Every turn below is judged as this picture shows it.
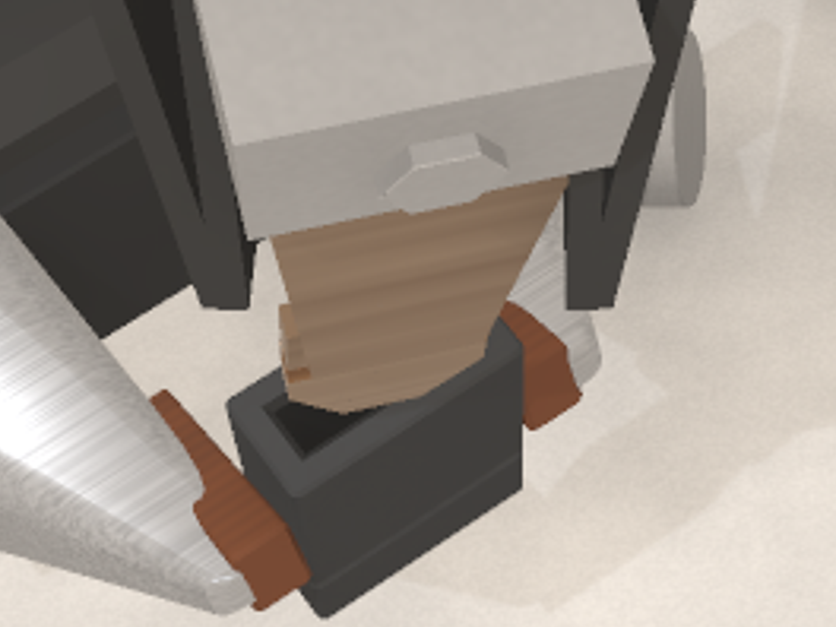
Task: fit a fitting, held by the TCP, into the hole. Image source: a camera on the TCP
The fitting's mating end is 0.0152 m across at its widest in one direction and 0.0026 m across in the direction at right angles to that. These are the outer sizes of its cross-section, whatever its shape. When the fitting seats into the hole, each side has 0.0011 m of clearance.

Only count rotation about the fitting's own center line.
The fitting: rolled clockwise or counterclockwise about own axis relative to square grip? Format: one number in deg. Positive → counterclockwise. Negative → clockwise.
+14
